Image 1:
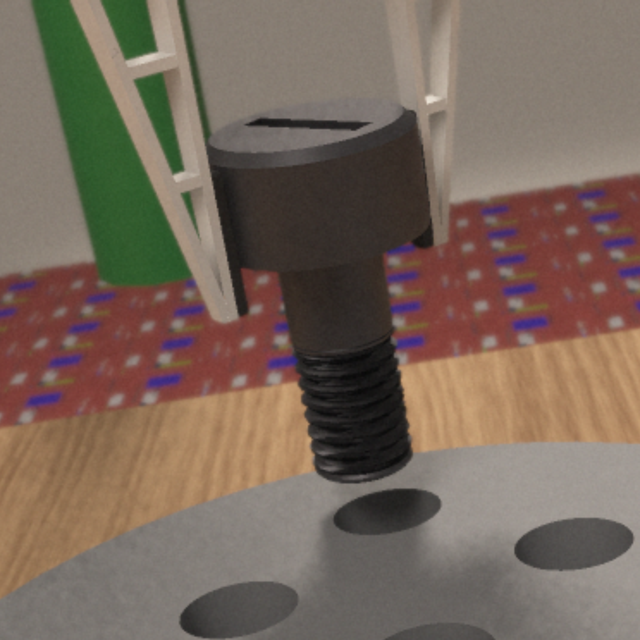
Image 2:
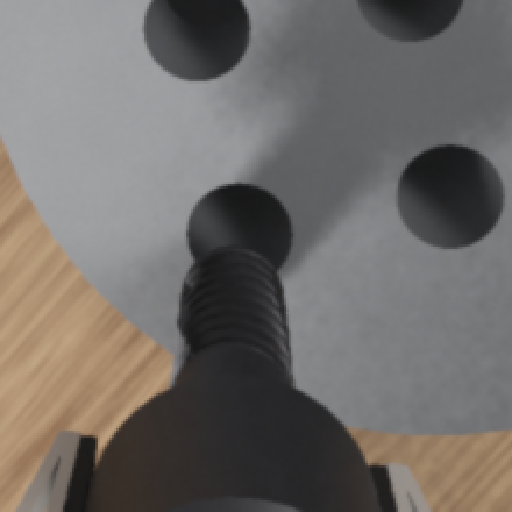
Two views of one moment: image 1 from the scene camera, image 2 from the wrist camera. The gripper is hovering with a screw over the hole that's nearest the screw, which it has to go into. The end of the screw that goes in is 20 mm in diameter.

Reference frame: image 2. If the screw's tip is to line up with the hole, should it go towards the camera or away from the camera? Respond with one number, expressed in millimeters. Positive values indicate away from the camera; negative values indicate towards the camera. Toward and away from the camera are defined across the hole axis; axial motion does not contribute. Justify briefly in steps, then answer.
Image 2: leading end at (232, 294), hole at (239, 234)
Image 1: leading end at (364, 462), hole at (387, 511)
Let g be the gap along the axis, d the offset away from image 2's camera, and s the offset to the right in image 2
s ≈ -1.0 mm
In image 2 it looks 9.9 mm out along the axis: 0.54 g + 0.84 d = 9.9
In image 1 it looks 10.0 mm out along the axis: 0.92 g + 0.33 d - 0.22 s = 10.0
Solving: g = 8.3 mm, d = 6.4 mm
Answer: -6.4
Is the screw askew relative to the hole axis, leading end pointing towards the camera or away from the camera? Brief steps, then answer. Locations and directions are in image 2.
Leading end at (232, 294)
30 mm back along its center line: (232, 425)
If it were straight, that would be at (226, 434)
The difference has a component of 9.7 px towards the camera
At about 6.43 px/mm, that's 9.7 / 6.43 = 1.5 mm
Its tail end leans asin(1.5 / 30) = 3° that way, so its leading end points away from the camera
Answer: away
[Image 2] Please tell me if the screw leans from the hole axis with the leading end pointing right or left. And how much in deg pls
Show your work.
Leading end at (232, 294)
30 mm back along its center line: (232, 425)
If it were straight, that would be at (226, 434)
The difference has a component of 5.1 px right
At about 6.72 px/mm, that's 5.1 / 6.72 = 0.8 mm
Its tail end leans asin(0.8 / 30) = 2° that way, so its leading end points left
Answer: 2° left
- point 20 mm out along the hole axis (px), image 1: (370, 413)
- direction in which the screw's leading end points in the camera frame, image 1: [0.14, 0.85, 0.51]
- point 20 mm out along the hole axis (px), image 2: (237, 306)
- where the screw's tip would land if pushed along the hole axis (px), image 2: (233, 265)
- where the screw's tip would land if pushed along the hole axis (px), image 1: (371, 501)
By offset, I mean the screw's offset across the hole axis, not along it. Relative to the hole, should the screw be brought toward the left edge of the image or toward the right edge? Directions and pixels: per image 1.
It should be brought toward the right edge.
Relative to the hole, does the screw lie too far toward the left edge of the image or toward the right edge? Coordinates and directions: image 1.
It lies too far toward the left edge.
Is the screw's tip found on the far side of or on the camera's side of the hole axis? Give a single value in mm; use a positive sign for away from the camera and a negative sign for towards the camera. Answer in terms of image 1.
5.8
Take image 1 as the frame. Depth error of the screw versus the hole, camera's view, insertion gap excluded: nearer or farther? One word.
farther
